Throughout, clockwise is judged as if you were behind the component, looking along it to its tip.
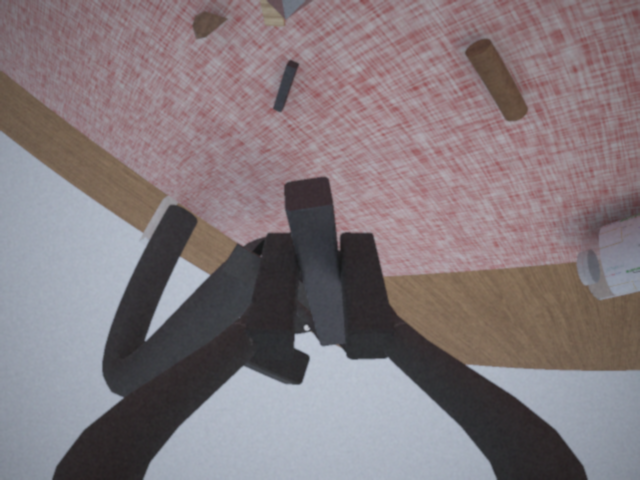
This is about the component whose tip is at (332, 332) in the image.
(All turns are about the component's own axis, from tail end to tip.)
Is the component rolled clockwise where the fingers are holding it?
No

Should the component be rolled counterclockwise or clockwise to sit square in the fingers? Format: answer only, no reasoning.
Clockwise
